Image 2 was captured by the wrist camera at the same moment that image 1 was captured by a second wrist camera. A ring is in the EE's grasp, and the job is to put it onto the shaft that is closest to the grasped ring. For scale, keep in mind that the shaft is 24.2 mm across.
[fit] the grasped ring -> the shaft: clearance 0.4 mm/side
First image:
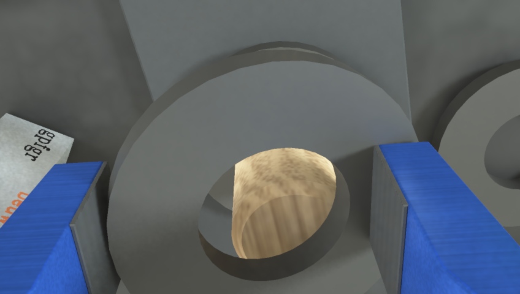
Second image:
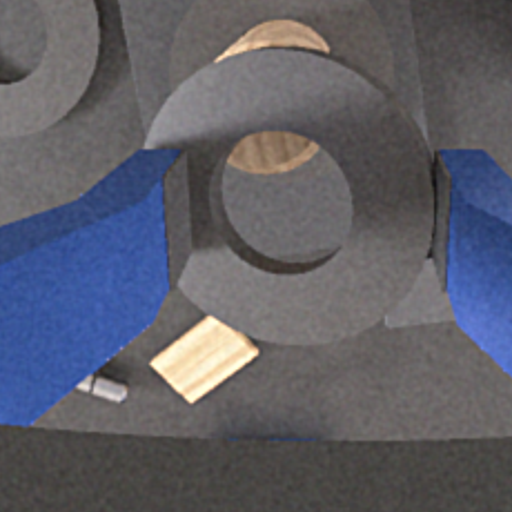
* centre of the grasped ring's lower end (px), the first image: (266, 199)
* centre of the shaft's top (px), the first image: (294, 239)
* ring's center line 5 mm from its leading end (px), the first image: (275, 215)
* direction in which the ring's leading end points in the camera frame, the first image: [-0.25, -0.43, 0.87]
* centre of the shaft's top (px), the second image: (263, 110)
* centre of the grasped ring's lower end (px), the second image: (289, 194)
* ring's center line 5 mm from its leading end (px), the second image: (280, 203)
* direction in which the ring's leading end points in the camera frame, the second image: [0.23, -0.22, 0.95]
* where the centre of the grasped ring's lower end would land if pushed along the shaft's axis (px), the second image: (291, 184)
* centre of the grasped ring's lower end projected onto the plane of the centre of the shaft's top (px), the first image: (265, 180)
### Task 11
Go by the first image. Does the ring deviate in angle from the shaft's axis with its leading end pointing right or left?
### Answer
left
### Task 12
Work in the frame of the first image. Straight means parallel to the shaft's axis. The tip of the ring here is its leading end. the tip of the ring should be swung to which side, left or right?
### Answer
right
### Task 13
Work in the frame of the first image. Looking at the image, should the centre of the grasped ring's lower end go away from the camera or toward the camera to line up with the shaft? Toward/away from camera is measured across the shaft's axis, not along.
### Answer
away
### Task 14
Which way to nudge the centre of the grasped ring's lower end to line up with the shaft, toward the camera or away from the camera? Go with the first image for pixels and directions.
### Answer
away
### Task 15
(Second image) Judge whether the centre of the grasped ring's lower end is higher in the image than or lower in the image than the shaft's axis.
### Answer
lower
